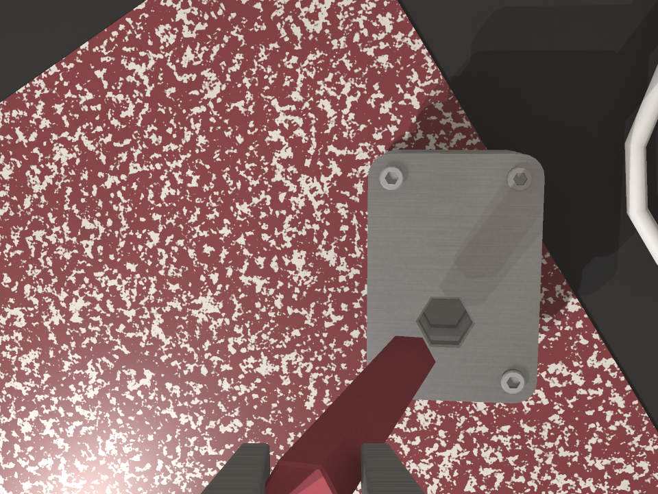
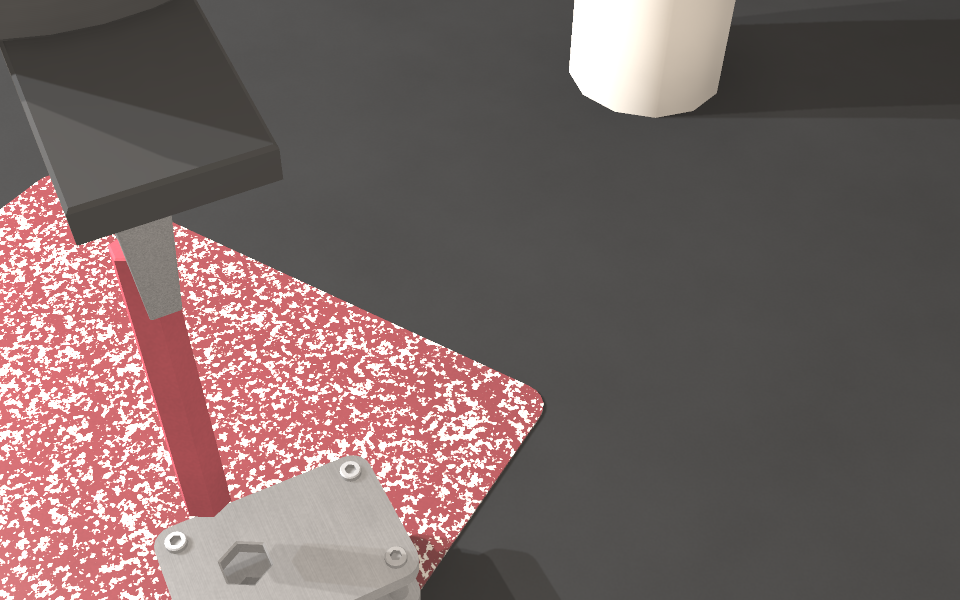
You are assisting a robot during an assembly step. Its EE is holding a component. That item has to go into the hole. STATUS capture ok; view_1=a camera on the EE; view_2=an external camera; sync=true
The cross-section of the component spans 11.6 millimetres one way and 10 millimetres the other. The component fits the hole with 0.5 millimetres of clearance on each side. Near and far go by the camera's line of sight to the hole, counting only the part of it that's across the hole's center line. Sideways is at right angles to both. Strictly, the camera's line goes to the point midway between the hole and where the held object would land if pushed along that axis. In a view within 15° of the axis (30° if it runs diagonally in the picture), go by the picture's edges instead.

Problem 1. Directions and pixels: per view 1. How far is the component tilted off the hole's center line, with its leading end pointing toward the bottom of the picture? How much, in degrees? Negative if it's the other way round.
1
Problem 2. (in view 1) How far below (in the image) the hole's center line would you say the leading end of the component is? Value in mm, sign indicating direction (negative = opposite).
3.8
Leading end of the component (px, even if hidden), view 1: [408, 359]
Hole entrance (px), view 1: [445, 322]
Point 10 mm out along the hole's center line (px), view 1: [446, 332]
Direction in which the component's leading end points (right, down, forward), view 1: [0.28, -0.11, 0.95]
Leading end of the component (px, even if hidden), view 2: [207, 501]
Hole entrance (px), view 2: [245, 562]
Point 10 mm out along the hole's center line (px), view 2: [239, 541]
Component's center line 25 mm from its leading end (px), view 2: [186, 425]
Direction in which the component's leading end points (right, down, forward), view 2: [0.04, 0.79, 0.61]
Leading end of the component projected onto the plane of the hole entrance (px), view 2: [219, 543]
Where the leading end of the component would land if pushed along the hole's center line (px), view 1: [410, 337]
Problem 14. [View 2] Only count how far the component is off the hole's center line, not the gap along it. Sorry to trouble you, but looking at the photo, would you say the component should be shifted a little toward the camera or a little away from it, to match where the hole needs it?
toward
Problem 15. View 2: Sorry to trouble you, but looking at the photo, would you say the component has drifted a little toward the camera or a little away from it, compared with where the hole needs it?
away
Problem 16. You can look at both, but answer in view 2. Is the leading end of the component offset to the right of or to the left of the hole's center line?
Left
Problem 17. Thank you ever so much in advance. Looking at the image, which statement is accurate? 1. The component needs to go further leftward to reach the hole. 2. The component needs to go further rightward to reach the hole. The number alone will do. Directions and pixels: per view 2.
2
